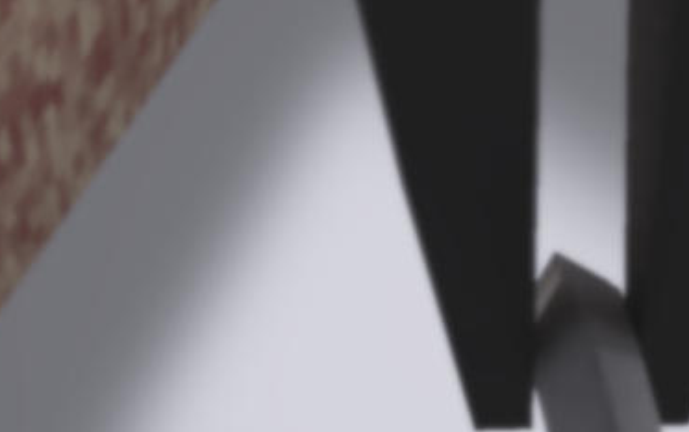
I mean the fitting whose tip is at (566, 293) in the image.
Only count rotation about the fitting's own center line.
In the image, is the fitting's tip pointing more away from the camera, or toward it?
Away
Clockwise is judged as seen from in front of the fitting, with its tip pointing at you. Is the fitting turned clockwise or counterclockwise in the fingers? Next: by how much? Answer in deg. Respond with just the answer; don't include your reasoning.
31.0° counterclockwise
